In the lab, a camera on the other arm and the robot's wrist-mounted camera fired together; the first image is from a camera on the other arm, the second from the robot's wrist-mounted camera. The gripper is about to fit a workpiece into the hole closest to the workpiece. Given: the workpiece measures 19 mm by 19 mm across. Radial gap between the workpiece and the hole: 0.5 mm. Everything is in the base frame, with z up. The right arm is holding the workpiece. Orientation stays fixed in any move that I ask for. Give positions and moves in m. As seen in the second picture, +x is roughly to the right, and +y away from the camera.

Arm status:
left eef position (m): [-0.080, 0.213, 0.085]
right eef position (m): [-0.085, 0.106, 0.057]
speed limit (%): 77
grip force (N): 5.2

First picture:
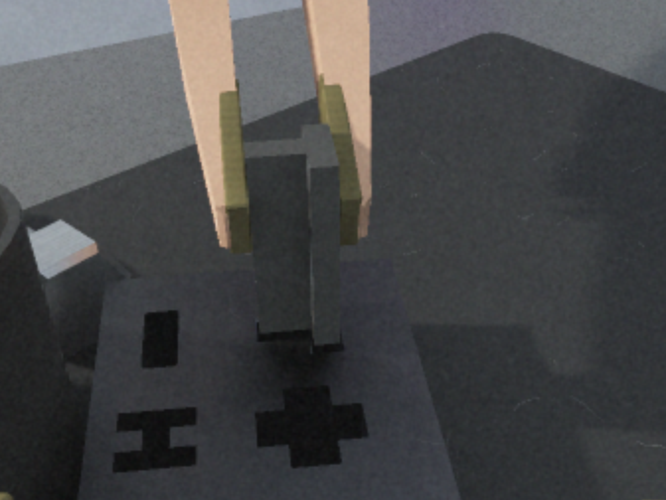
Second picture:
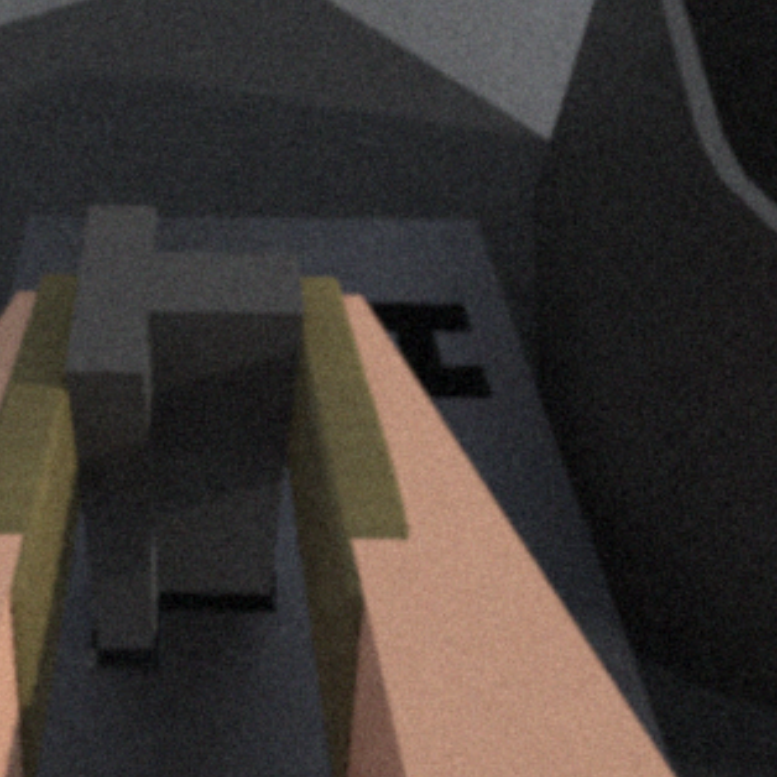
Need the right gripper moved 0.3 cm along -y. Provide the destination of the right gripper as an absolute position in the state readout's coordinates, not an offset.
[-0.085, 0.103, 0.057]
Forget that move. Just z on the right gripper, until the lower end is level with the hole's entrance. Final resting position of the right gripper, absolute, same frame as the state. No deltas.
[-0.085, 0.106, 0.055]
